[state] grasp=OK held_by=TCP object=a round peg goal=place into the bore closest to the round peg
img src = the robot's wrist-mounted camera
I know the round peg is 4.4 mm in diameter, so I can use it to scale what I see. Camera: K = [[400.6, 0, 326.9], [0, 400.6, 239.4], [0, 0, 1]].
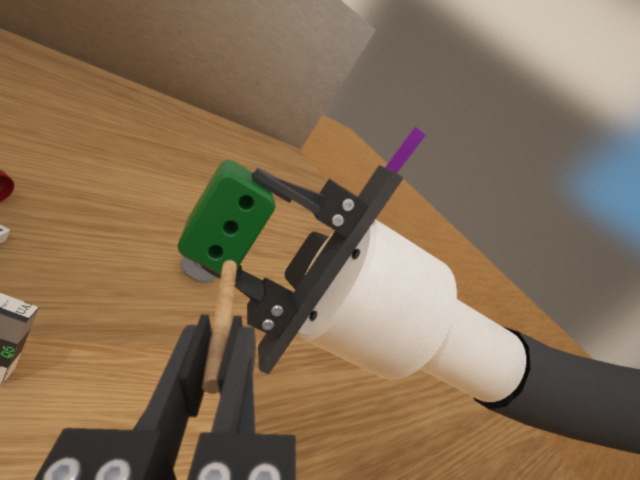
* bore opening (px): [230, 228]
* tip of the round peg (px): [229, 266]
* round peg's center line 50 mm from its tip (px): [213, 382]
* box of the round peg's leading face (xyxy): [222, 260, 236, 271]
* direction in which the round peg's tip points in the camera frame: [-0.14, -0.46, 0.88]
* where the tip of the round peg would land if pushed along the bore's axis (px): [230, 237]
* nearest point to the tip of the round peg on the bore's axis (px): [229, 255]
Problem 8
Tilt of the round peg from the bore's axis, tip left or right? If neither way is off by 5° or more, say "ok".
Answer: ok
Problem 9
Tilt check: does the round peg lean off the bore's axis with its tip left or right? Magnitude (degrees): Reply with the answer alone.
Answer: right, 3°
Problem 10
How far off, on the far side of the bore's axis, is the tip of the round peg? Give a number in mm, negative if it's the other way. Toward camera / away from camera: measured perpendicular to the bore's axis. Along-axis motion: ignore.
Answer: +3.8
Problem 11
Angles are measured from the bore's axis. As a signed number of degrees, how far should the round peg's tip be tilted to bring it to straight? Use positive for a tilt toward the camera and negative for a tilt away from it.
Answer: -8°
